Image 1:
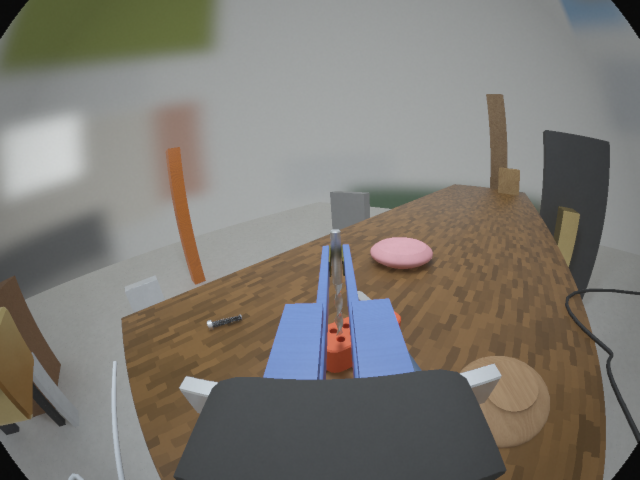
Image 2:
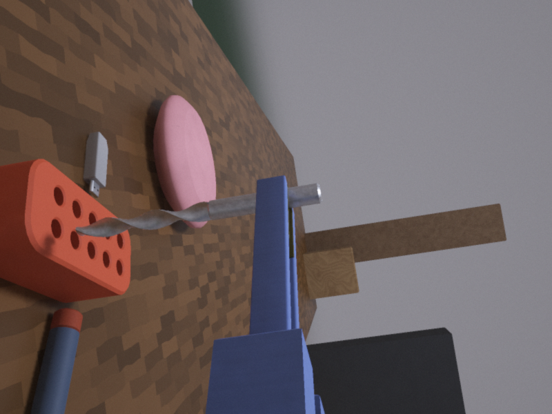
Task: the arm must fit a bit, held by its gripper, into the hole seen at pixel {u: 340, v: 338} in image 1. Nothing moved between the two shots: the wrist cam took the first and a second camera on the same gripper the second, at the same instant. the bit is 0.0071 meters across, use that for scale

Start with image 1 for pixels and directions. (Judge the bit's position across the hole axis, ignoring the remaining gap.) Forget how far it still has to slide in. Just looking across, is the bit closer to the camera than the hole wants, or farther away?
closer

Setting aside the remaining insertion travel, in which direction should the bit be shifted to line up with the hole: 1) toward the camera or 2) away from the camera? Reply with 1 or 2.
2

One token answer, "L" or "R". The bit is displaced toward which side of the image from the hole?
L

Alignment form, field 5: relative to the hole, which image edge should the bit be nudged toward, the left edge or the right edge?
Right edge

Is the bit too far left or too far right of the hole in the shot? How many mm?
Left, 1.1 mm
